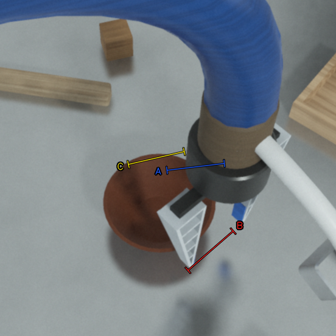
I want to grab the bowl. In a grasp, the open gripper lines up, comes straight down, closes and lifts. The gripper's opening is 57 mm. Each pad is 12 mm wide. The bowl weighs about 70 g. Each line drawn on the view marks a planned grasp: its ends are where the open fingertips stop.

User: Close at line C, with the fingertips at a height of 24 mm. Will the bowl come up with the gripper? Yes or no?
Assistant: No
